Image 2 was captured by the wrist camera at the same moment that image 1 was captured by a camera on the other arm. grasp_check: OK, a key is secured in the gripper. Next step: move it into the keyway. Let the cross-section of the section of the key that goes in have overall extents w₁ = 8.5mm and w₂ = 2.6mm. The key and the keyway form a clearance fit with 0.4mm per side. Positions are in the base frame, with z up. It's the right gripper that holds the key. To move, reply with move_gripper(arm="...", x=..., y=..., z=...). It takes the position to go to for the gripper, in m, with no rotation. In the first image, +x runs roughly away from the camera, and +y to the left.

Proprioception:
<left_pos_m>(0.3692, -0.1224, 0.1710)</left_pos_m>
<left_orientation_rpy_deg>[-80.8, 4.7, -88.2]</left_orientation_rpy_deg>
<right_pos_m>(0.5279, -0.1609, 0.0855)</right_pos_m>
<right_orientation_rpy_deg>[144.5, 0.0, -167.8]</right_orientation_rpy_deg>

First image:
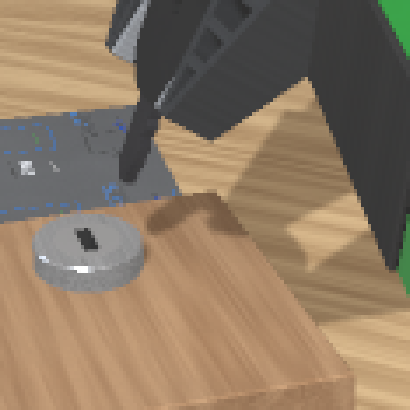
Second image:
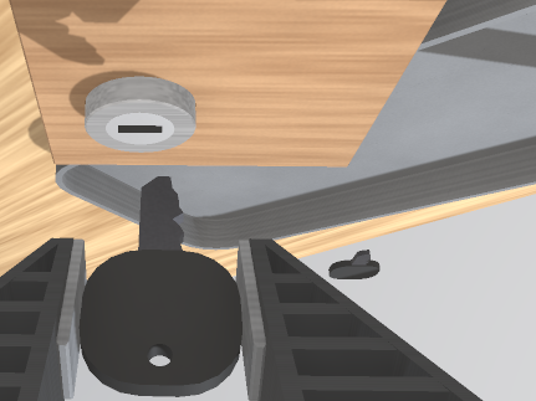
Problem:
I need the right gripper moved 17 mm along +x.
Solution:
move_gripper(arm="right", x=0.5449, y=-0.1609, z=0.0855)

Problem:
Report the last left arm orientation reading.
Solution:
[-80.8, 4.7, -88.2]
